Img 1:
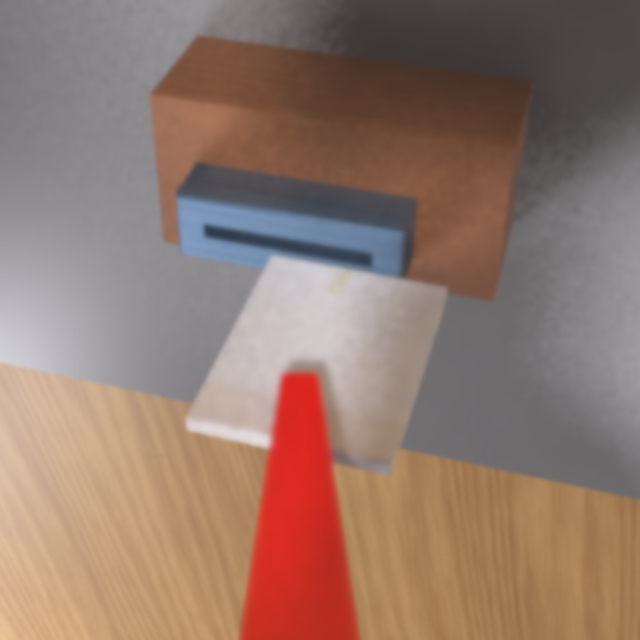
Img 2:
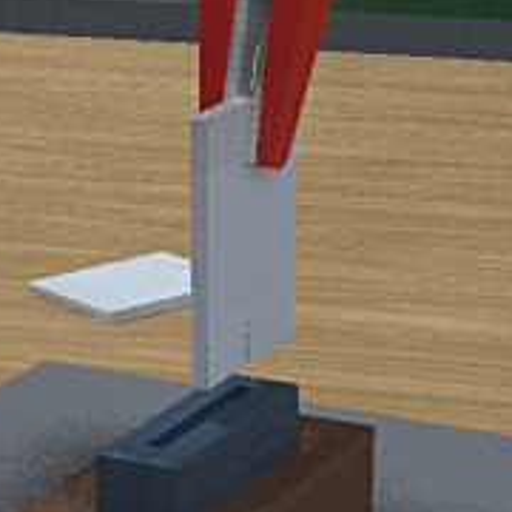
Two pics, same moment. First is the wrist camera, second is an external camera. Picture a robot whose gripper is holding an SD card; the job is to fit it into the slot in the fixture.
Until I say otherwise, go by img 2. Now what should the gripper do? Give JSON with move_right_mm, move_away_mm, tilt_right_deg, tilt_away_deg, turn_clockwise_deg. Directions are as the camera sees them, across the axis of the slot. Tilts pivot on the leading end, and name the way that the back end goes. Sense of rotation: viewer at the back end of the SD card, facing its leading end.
{"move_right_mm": -5.2, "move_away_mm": -9.8, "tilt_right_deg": 0, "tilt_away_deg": 0, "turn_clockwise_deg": 0}

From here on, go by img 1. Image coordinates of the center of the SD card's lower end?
(358, 276)

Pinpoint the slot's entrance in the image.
(286, 245)

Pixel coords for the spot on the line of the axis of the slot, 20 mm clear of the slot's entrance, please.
(239, 338)

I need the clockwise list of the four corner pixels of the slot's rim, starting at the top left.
(203, 223), (372, 253), (372, 267), (204, 237)

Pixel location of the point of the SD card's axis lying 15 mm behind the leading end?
(327, 349)

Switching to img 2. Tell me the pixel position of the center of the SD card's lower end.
(244, 361)

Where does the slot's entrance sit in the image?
(201, 415)

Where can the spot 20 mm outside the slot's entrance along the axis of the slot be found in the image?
(201, 250)

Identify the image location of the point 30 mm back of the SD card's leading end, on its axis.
(245, 113)

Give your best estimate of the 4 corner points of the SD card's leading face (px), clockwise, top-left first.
(191, 389), (279, 332), (294, 334), (207, 392)

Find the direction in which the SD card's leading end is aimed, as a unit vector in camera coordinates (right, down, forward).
[0.01, 0.90, 0.45]

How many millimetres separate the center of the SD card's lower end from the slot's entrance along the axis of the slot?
3.5 mm

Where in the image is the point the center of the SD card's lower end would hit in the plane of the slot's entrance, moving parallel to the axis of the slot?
(244, 389)

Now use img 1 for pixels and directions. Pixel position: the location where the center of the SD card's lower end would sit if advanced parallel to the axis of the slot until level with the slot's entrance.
(364, 260)
